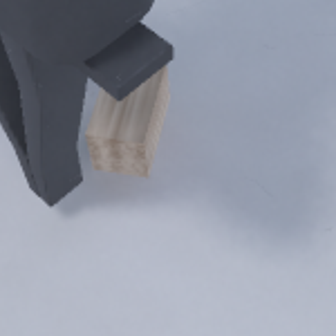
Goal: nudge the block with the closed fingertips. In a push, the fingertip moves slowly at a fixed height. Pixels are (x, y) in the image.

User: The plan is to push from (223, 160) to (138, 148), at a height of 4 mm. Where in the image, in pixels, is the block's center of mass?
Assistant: (130, 115)

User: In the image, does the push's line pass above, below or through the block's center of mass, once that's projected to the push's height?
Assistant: Below it

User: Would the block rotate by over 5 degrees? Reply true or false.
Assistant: true
